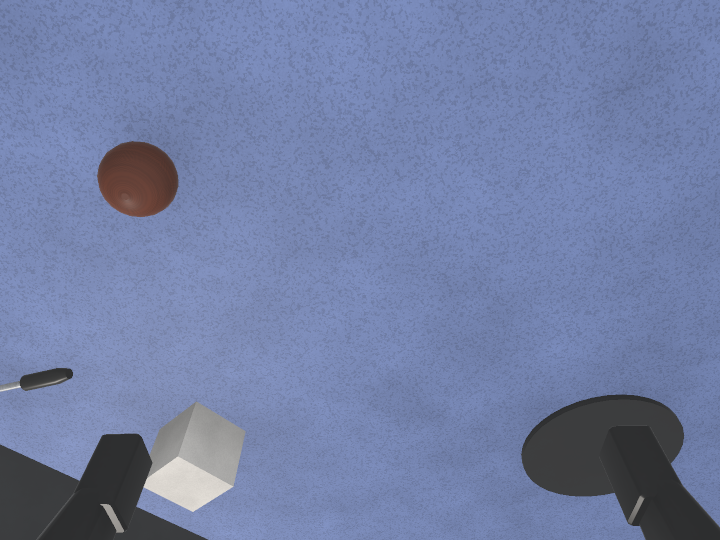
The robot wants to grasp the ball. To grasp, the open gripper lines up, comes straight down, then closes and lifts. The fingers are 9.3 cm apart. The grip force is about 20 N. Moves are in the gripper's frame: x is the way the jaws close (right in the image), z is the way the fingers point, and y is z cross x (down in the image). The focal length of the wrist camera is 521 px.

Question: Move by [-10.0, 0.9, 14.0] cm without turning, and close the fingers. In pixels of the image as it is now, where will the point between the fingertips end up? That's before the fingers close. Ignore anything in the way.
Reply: [140, 191]

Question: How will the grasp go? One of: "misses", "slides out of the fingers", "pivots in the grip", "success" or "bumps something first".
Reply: success

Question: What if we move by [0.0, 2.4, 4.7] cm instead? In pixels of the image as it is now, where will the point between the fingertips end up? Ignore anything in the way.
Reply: [371, 362]

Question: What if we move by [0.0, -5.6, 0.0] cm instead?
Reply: [368, 196]

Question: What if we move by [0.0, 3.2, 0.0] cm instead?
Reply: [375, 529]

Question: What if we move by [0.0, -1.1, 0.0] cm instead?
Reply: [372, 409]

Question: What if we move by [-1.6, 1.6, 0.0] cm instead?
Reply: [300, 489]

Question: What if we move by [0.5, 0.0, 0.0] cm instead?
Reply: [395, 444]

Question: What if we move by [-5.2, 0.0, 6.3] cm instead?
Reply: [201, 273]

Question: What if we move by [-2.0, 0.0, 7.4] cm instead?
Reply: [308, 250]
